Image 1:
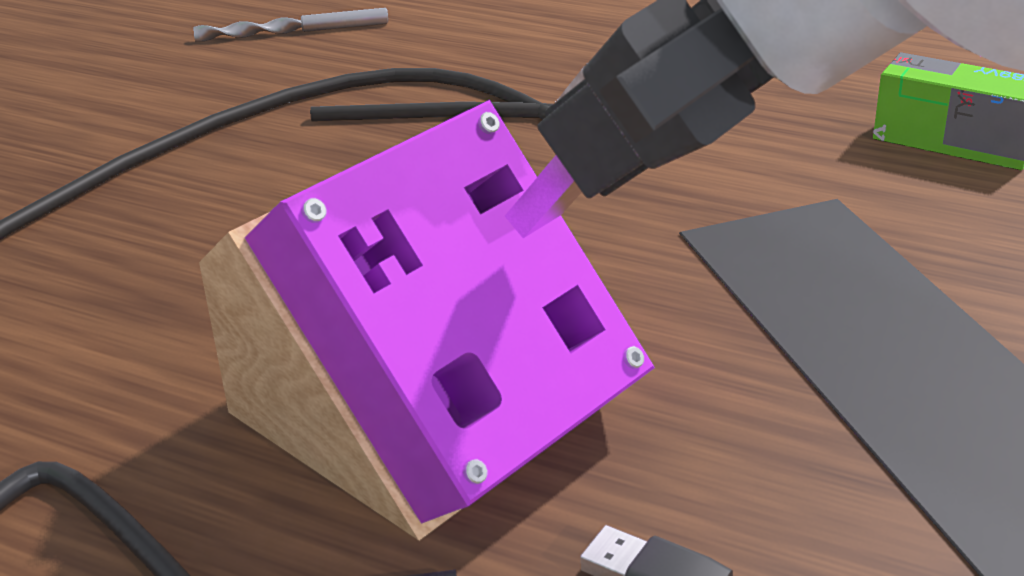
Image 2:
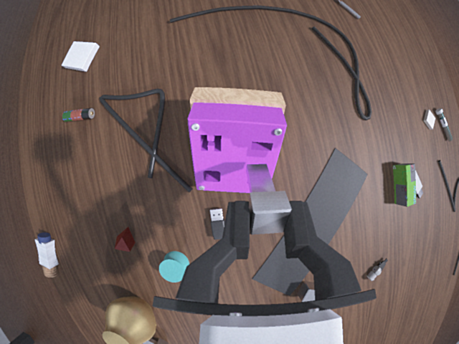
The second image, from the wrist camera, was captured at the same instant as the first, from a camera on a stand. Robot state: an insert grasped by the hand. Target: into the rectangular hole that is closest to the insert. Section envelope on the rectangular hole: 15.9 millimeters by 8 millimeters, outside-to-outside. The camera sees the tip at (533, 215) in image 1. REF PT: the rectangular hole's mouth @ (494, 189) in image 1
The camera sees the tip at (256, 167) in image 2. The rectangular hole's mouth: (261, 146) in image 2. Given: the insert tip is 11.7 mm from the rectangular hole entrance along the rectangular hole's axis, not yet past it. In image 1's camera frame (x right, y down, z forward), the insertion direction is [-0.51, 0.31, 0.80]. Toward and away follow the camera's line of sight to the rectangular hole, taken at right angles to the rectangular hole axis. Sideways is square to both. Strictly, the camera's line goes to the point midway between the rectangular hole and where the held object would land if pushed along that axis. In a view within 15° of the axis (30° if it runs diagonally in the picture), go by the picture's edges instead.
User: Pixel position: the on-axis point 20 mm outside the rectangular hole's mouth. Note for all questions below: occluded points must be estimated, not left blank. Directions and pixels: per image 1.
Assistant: (535, 157)

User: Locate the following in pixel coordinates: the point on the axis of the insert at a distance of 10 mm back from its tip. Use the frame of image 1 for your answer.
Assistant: (553, 192)

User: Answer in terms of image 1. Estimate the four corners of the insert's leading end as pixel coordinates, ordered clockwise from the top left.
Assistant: (504, 216), (542, 193), (560, 215), (523, 238)

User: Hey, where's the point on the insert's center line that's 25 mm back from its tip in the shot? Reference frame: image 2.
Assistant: (262, 190)

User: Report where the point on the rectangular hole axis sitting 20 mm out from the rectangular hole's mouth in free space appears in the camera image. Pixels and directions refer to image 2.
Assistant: (263, 165)

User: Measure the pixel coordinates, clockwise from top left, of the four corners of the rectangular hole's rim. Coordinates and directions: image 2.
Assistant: (252, 141), (273, 143), (271, 151), (250, 149)

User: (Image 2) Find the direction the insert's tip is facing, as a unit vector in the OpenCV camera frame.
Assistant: [-0.05, -0.62, 0.79]

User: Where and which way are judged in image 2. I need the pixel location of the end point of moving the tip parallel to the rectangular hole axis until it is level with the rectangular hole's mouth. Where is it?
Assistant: (255, 156)

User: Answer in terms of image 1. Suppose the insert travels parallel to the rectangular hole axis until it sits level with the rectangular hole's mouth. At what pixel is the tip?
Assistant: (508, 232)

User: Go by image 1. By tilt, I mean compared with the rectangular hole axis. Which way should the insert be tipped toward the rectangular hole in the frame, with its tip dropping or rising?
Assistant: rising

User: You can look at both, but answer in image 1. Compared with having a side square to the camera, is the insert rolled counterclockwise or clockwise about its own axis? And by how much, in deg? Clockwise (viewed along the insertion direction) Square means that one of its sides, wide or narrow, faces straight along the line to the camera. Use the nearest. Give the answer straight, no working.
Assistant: clockwise, 13 degrees

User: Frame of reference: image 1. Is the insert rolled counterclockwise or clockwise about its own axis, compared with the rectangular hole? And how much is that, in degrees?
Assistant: counterclockwise, 1 degree

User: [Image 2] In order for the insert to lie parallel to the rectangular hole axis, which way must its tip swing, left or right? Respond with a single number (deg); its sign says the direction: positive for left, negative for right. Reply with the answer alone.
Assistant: -7
